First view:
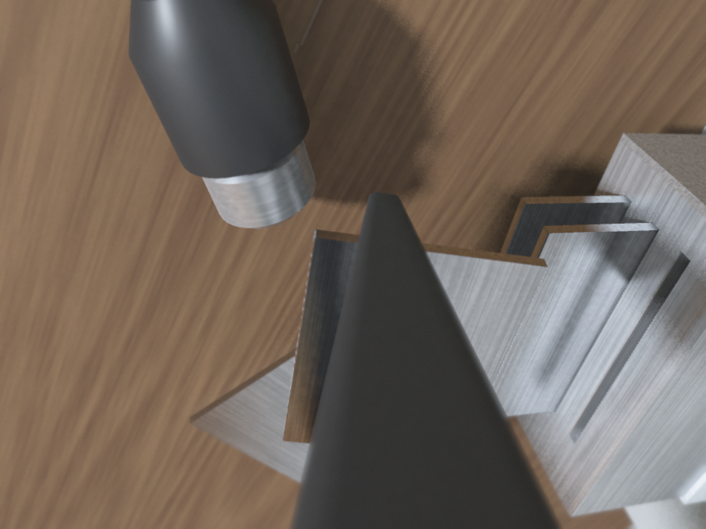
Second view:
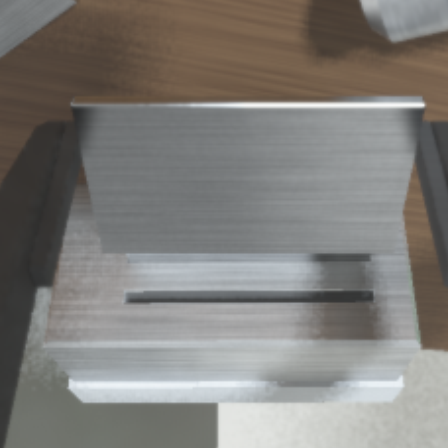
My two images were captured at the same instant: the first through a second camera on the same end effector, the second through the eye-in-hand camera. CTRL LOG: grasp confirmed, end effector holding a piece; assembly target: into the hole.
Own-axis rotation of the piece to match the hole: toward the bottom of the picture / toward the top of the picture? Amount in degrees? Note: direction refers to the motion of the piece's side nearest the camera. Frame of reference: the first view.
0°
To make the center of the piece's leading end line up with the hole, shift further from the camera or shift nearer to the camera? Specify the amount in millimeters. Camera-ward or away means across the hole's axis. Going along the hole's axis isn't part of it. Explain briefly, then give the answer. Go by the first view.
The first view: leading end at (496, 371), hole at (620, 360)
The second view: leading end at (248, 248), hole at (249, 296)
Let g be the gap along the axis, d the offset away from the first view's camera, and s the offset downward in the first view
s ≈ -0.1 mm
In the first view it looks 20.1 mm out along the axis: 0.78 g + 0.62 d = 20.1
In the second view it looks 0.1 mm across the axis (right is positive): -0.77 d - 0.64 s = 0.1
Solving: g = 25.8 mm, d = 0.0 mm
Final answer: 0.0 mm
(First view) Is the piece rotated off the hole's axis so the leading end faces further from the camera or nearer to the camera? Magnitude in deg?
Nearer, 8°
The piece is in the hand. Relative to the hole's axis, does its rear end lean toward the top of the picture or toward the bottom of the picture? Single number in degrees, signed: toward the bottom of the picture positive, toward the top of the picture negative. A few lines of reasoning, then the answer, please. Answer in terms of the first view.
Leading end at (496, 371)
30 mm back along its center line: (326, 353)
If it were straight, that would be at (330, 388)
The difference has a component of 36.1 px toward the top of the picture
At about 6.1 px/mm, that's 36.1 / 6.1 = 5.9 mm
Its rear end leans asin(5.9 / 30) = 11° that way, so its leading end points toward the bottom of the picture
Final answer: -11
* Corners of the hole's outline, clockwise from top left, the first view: (680, 251), (689, 261), (573, 443), (568, 434)
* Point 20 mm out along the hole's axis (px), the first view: (525, 369)
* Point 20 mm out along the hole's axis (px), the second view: (248, 260)
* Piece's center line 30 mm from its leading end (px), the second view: (248, 126)
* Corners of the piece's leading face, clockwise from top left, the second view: (105, 243), (391, 243), (392, 253), (103, 253)
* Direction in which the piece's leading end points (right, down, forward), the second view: [0.00, 0.77, 0.63]
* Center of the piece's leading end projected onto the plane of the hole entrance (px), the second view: (249, 296)
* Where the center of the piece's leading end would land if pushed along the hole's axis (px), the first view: (620, 359)
